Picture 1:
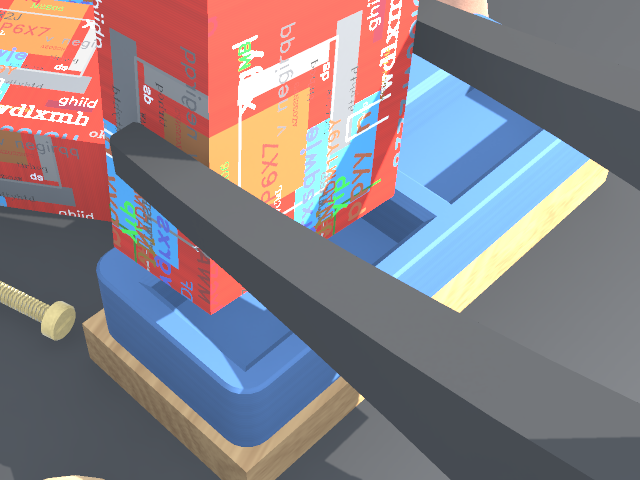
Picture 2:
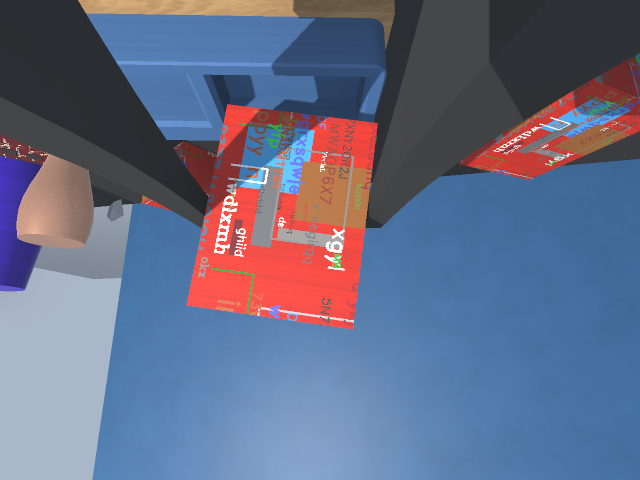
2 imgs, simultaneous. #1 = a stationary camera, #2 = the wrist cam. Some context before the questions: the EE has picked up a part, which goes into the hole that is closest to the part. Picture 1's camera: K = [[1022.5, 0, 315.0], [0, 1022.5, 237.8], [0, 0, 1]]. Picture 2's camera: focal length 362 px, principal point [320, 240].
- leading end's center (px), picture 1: [260, 220]
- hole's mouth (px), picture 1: [292, 247]
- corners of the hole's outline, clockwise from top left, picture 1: [150, 281], [331, 153], [425, 216], [245, 360]
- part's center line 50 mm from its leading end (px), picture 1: [266, 10]
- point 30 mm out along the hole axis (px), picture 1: [293, 150]
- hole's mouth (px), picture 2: [290, 104]
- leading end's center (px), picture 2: [304, 131]
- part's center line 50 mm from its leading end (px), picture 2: [285, 249]
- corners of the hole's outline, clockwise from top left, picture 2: [209, 78], [366, 80], [356, 126], [228, 125]
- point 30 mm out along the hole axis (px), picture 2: [289, 171]
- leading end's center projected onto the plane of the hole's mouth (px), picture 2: [304, 112]
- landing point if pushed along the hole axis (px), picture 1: [260, 249]
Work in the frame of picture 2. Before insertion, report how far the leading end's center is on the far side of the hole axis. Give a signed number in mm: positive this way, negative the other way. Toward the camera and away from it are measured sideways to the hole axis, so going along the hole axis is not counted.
4.4
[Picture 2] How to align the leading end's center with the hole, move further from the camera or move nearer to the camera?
nearer
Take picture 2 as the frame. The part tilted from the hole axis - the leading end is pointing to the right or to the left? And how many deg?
right, 8°
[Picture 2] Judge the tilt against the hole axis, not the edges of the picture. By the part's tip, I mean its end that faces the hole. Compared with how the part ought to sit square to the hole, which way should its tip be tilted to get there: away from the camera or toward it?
Away from the camera
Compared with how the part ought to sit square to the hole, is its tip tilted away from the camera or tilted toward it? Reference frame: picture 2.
Toward it
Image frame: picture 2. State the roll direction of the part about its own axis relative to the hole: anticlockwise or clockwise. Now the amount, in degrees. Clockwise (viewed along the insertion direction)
anticlockwise, 1°
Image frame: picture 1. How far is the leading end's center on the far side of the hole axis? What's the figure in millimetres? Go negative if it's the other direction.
-0.5
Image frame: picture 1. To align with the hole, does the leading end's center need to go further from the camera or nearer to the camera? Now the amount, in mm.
further, 0.5 mm
